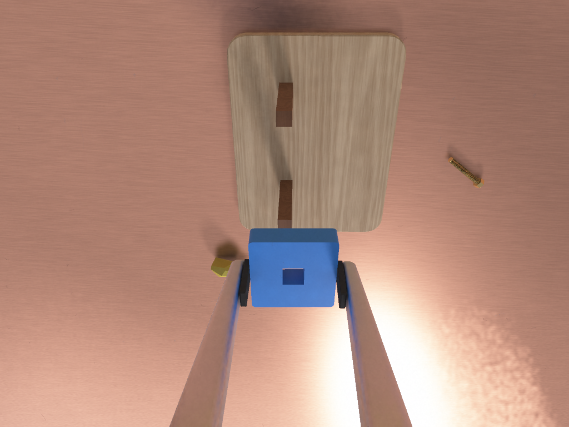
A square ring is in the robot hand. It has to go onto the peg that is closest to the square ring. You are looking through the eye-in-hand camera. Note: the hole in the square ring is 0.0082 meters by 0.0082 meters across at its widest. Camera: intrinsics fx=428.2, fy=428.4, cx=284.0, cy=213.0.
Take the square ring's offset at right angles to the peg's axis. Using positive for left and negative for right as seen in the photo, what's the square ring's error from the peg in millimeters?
-4.0 mm

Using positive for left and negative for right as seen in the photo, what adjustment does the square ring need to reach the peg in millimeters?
+4.0 mm

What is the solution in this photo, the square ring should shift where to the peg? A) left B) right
A

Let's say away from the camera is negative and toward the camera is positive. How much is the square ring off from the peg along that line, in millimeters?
+3.0 mm

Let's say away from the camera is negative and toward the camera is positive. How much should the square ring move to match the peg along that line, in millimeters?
-3.0 mm

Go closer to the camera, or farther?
Farther.
